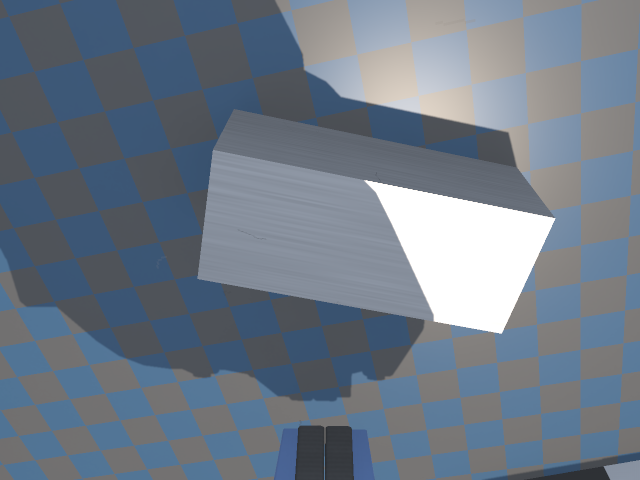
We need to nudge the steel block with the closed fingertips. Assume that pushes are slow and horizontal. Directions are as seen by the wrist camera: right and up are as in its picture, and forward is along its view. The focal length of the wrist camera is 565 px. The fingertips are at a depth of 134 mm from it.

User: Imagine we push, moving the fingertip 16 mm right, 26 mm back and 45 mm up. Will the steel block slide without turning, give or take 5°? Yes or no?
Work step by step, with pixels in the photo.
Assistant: The push goes from (324, 449) to (406, 262).
In the photo, it goes mostly up.
The center of mass is at (366, 220). Projected to the push's height, it's at (368, 237).
The push's line passes right of the center of mass.
Pushing up, right of the center of mass, turns it counterclockwise.
Answer: No
